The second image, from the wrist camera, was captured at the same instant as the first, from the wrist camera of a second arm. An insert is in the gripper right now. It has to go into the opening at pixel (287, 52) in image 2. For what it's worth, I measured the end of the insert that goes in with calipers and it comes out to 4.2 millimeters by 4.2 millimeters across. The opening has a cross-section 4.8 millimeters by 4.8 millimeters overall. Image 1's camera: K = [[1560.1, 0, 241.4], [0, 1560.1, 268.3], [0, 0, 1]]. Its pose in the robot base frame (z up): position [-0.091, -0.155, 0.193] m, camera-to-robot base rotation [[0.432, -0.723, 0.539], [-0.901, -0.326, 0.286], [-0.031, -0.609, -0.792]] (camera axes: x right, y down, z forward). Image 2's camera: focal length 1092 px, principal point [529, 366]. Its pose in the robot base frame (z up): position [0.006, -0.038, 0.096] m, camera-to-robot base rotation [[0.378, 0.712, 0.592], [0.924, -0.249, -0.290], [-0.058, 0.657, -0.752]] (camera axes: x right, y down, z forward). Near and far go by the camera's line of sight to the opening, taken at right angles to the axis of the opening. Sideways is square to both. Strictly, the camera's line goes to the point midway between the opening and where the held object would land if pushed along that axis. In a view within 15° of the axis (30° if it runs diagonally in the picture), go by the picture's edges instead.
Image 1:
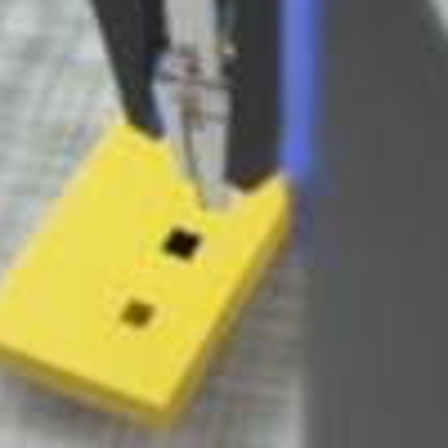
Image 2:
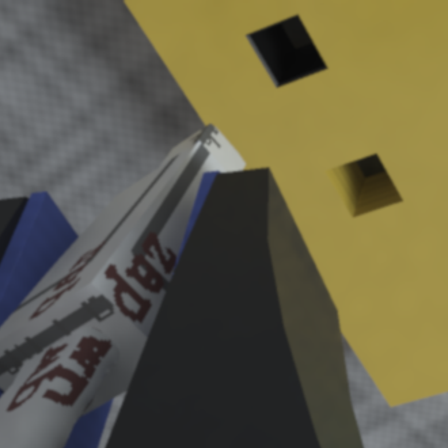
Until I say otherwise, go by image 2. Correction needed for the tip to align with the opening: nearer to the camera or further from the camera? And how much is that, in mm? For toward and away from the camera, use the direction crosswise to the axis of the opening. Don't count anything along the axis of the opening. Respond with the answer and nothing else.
5.8 mm nearer
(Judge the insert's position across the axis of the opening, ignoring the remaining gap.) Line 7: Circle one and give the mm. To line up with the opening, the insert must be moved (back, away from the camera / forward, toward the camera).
Forward, toward the camera, 5.8 mm
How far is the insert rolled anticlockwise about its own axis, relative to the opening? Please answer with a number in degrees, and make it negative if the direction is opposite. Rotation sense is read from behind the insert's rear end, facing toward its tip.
11
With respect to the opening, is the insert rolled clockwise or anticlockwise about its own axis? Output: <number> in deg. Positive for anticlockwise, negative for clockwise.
11
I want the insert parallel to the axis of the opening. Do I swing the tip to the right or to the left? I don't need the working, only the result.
left
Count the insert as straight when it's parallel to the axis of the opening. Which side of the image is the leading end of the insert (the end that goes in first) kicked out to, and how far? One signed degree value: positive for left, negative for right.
-3°
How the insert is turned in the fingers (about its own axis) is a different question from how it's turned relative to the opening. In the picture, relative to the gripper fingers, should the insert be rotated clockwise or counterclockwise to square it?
It should be rotated clockwise.
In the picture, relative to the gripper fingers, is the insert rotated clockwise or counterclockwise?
It's rotated counterclockwise.
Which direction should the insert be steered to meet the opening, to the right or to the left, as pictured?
It should be steered to the right.
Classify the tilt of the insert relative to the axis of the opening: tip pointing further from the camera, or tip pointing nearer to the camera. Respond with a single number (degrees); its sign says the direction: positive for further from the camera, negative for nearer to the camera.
2
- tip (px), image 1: [218, 205]
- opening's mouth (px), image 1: [181, 243]
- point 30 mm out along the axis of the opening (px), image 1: [168, 106]
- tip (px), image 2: [215, 147]
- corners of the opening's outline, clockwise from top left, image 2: [248, 36], [297, 17], [324, 67], [277, 85]
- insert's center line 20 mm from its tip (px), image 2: [126, 278]
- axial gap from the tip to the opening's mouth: 9.5 mm
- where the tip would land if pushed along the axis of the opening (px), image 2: [244, 93]
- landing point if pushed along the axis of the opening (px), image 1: [221, 245]
